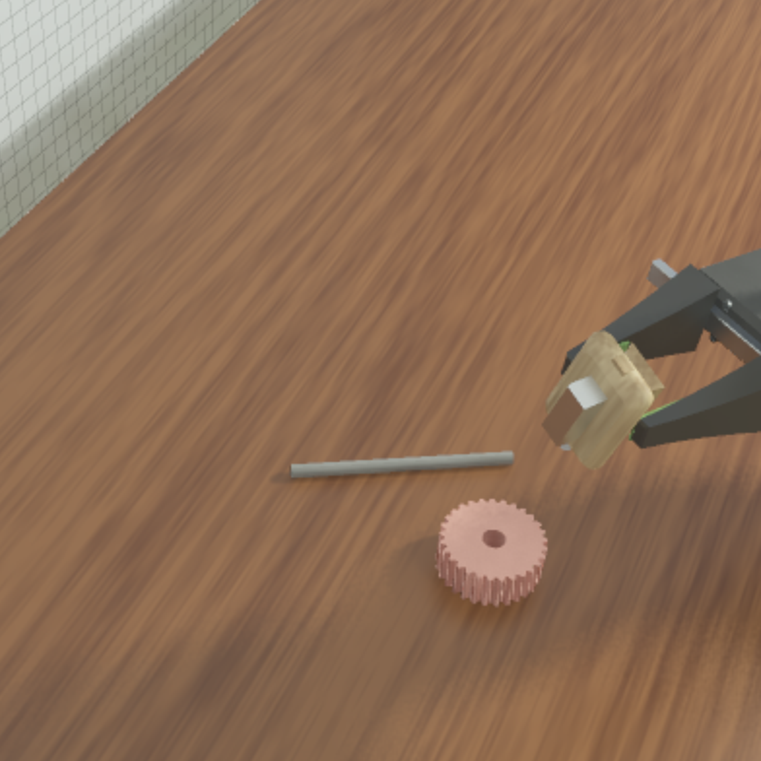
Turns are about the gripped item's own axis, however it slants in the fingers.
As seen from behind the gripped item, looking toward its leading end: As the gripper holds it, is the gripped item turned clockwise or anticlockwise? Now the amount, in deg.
Anticlockwise, 16°
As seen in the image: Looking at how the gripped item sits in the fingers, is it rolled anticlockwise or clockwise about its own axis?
Clockwise
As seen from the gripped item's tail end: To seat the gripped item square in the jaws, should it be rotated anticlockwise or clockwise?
Clockwise
